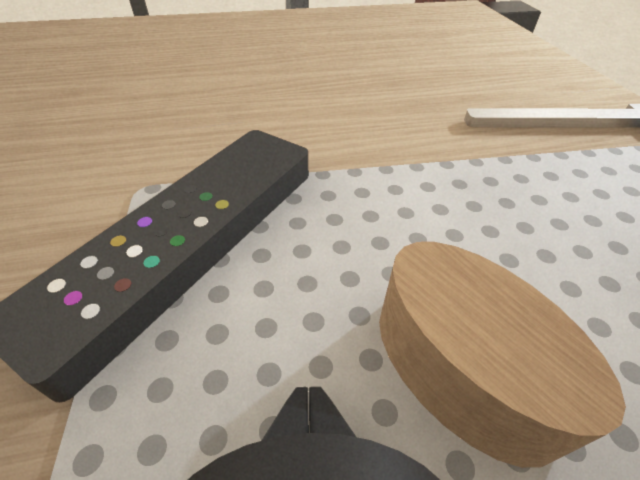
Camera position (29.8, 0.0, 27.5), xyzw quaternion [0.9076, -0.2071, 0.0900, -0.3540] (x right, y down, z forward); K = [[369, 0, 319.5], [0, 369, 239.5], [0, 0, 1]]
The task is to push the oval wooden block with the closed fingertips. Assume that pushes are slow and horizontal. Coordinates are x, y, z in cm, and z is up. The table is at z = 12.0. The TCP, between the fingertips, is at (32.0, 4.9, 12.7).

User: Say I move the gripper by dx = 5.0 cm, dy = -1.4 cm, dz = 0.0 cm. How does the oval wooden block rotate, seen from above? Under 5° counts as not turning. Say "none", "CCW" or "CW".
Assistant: none

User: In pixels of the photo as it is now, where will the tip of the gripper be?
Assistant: (433, 369)

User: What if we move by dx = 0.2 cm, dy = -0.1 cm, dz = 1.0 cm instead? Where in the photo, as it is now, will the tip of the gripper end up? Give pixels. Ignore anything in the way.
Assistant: (315, 383)

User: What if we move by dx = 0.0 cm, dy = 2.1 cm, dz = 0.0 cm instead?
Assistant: (288, 349)
